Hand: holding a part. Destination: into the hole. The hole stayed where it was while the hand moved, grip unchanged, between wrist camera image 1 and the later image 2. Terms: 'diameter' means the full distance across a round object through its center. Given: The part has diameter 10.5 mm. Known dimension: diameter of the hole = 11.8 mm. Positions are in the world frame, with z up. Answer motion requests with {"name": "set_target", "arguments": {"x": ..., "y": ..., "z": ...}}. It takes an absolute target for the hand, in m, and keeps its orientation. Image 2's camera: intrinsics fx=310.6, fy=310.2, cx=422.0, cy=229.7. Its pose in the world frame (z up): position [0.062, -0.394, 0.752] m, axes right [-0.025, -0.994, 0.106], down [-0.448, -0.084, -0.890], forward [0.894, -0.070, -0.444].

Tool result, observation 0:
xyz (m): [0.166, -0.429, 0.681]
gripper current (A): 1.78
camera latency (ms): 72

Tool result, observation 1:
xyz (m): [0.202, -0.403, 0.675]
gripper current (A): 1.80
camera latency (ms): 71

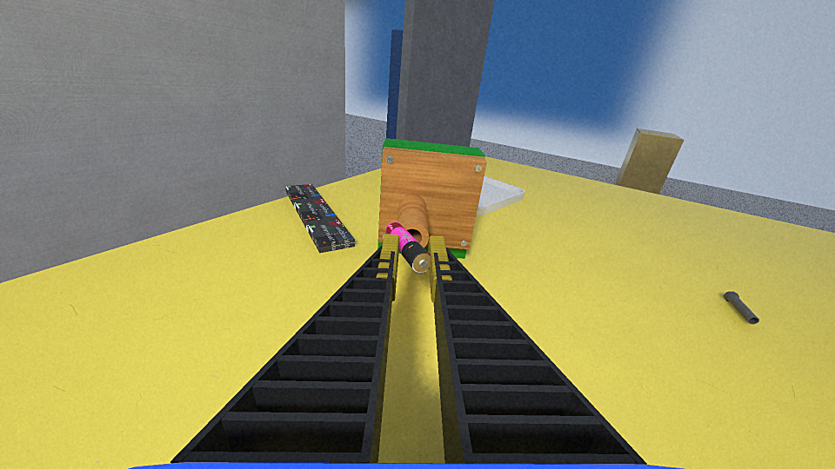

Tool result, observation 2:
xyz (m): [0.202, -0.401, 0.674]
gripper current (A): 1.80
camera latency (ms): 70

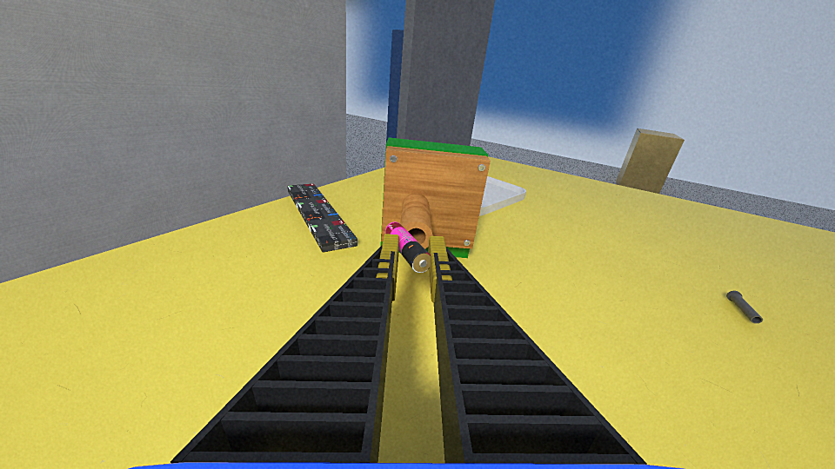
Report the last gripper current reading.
1.80 A
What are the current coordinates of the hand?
[0.202, -0.401, 0.674]
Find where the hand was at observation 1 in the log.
[0.202, -0.403, 0.675]
